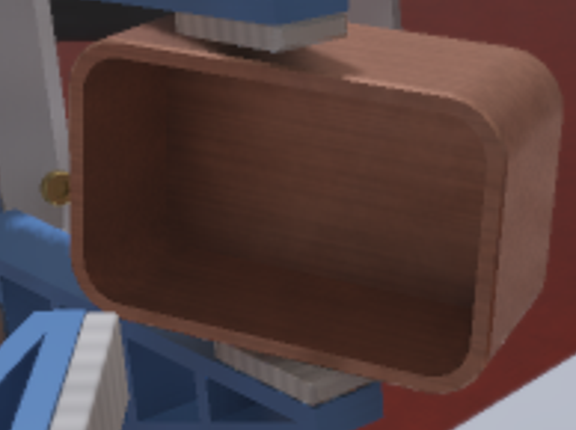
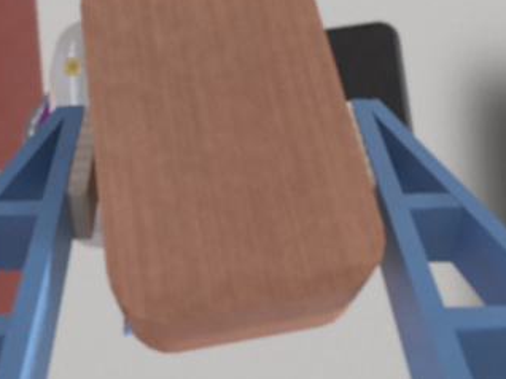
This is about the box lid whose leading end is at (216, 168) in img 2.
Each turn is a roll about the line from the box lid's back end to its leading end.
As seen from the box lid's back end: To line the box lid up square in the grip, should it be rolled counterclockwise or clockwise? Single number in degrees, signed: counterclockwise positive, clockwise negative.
-8.6

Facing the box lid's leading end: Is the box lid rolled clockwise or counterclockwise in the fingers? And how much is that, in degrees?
Clockwise, 8.6 degrees

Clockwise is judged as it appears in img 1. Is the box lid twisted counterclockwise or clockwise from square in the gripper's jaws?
Clockwise

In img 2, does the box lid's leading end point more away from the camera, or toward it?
Away
